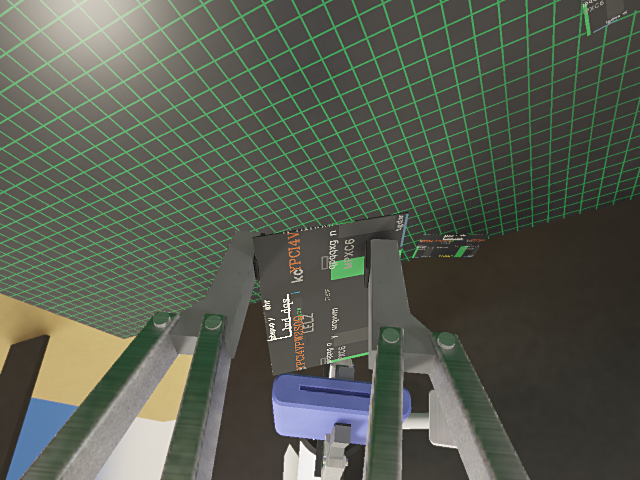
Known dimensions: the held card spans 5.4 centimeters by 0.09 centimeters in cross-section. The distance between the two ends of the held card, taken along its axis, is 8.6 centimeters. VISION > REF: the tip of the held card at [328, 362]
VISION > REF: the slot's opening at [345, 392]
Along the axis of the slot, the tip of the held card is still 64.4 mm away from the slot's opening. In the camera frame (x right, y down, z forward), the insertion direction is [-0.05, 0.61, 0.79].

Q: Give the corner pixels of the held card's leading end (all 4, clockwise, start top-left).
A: [275, 373], [378, 350], [379, 352], [275, 375]
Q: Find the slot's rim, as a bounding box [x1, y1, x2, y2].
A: [300, 385, 390, 399]
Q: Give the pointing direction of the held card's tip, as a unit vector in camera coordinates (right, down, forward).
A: [0.00, 0.74, 0.68]
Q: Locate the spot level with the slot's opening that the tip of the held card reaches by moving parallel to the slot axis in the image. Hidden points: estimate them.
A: [320, 403]
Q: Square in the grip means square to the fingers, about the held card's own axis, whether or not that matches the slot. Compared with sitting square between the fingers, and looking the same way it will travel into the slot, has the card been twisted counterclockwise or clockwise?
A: counterclockwise
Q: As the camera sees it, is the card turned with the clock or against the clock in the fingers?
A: against
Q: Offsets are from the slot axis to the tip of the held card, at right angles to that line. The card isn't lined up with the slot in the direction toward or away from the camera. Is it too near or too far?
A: Too near
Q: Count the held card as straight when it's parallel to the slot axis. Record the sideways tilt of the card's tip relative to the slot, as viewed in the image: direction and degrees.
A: Right, 6°
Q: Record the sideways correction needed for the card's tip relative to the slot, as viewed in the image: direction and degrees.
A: Left, 6°
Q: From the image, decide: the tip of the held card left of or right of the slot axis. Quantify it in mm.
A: Left, 13 mm
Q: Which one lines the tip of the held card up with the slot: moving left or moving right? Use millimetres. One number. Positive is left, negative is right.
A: -13
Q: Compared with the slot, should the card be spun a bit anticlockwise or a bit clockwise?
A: clockwise
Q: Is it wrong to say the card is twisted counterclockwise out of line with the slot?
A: No
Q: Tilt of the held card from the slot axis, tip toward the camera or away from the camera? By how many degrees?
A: Toward, 8°
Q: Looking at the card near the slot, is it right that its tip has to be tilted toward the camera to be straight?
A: No
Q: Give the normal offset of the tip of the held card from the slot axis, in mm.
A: 17 mm
